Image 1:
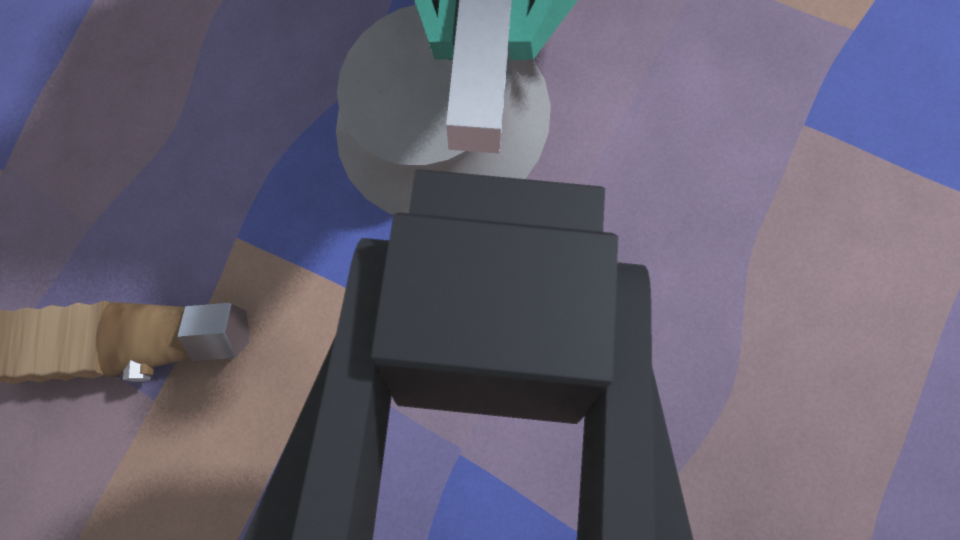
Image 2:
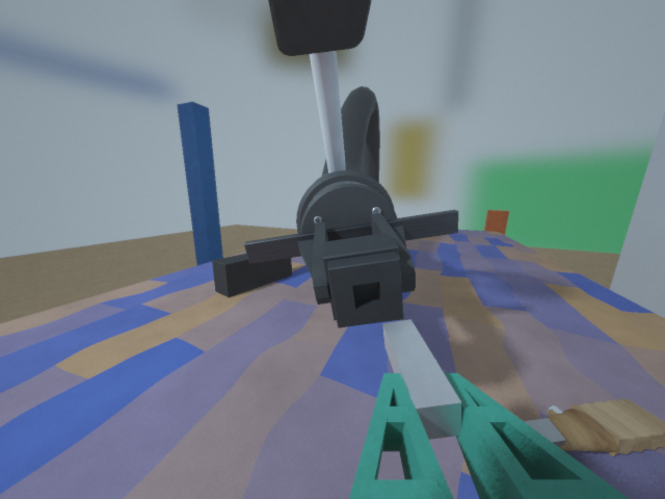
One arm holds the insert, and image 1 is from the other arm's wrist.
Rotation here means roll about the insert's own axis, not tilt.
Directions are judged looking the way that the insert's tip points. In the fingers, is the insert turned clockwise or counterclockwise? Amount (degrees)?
8.7° counterclockwise
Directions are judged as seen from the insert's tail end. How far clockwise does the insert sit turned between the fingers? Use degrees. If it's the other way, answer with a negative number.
-8.7
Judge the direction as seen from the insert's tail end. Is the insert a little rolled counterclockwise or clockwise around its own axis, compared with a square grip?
Counterclockwise
